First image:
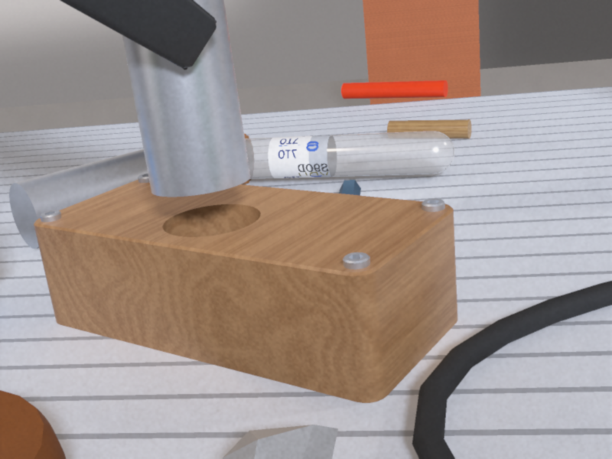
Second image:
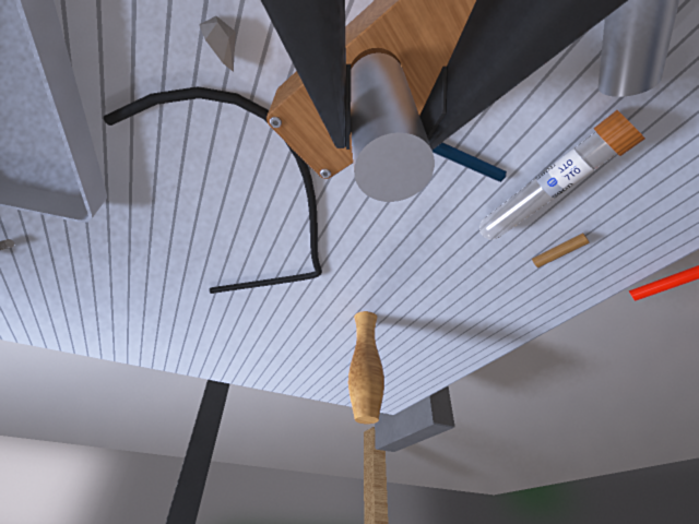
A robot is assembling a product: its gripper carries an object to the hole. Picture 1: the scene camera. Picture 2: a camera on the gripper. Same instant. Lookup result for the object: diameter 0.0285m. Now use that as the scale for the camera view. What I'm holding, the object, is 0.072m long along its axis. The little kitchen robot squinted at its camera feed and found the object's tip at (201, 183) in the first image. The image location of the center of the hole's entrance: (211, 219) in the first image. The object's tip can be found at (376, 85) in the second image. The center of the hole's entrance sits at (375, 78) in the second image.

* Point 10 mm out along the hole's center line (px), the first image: (207, 186)
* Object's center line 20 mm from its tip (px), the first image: (189, 114)
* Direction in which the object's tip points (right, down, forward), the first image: [0.13, 0.95, 0.28]
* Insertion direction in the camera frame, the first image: [0.10, 0.94, 0.33]
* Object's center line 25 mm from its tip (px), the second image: (381, 108)
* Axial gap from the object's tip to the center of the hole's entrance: 11.3 mm
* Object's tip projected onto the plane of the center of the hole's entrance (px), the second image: (375, 75)
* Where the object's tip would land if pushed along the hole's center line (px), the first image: (206, 220)

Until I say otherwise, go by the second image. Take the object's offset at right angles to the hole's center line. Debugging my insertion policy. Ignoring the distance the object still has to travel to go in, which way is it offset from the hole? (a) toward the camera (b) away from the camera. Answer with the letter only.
a

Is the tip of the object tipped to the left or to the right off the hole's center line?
Left

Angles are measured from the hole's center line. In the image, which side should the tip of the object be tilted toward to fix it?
Right
